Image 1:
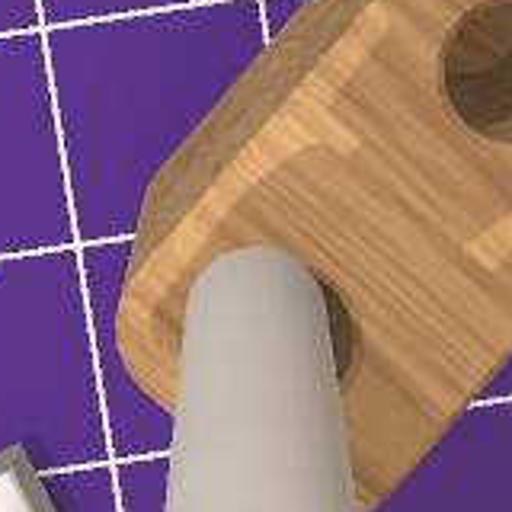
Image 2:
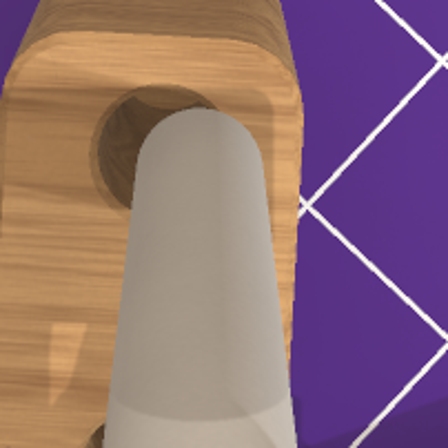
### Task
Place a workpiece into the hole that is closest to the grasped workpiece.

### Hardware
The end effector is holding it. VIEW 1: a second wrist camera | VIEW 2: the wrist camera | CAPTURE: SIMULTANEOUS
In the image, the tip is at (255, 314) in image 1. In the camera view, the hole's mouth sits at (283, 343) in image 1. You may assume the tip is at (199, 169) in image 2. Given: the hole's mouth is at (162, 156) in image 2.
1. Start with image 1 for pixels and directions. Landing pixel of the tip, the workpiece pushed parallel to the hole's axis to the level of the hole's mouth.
(255, 310)

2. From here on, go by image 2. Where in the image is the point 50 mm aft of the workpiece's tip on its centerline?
(199, 336)

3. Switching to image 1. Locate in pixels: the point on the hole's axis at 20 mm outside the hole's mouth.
(287, 403)

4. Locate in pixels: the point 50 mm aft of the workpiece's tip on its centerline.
(260, 486)

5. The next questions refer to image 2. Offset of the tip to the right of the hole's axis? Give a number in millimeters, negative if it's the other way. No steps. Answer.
+6

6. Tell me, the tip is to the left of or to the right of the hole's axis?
right

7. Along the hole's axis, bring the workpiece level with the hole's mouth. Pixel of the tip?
(199, 165)

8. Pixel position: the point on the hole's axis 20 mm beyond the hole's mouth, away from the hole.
(158, 210)
